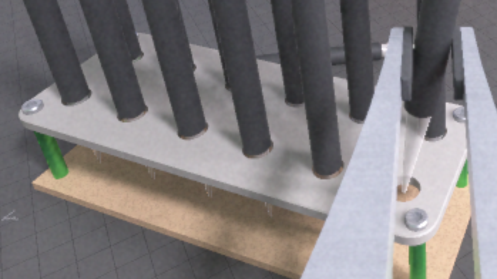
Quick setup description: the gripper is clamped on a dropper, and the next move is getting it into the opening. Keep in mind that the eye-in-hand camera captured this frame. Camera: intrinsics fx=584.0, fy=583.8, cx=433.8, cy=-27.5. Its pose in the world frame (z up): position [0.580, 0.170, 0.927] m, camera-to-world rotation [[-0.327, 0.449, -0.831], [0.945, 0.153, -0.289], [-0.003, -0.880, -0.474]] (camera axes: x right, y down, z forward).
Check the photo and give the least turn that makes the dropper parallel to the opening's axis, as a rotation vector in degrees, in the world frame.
[9, 1, 0]
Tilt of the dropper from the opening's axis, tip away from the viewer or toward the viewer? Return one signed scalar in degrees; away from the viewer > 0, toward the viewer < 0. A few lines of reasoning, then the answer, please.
If it were straight, the dropper would be seen about 41° from end-on
It's seen about 39° from end-on
Its rear end leans 41 - 39 = 2° toward the viewer, so its tip points away from the viewer
Final answer: 2
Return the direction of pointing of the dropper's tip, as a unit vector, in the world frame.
[0.02, -0.16, -0.99]
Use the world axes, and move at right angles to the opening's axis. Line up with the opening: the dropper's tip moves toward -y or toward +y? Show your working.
Move to the right ≈ 0.2 mm, along [-0.40, 0.92, 0.00]
Move away from the viewer ≈ 5.3 mm, along [-0.92, -0.40, 0.00]
y: 0.2 × 0.92 + 5.3 × -0.4 = -1.9 mm
Final answer: -y
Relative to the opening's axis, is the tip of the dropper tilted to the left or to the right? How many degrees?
left, 9 deg
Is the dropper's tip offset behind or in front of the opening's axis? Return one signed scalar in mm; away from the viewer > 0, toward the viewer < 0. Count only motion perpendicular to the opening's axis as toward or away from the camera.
-5.3
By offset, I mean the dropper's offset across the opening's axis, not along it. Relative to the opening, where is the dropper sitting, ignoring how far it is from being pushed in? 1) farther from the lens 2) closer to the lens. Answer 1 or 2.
2
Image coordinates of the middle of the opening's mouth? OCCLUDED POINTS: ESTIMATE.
[404, 188]
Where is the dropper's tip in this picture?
[403, 190]
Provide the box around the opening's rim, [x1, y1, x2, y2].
[387, 175, 420, 201]
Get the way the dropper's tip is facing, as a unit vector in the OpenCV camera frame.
[-0.16, 0.85, 0.50]
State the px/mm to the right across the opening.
3.4
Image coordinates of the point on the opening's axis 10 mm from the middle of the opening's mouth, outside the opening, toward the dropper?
[403, 163]
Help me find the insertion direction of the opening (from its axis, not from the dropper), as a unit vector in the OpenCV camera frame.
[0.00, 0.88, 0.47]
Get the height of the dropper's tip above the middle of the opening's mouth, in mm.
5.0 mm
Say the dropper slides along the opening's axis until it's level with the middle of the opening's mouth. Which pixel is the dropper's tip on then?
[404, 203]
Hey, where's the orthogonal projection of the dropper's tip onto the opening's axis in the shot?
[403, 176]
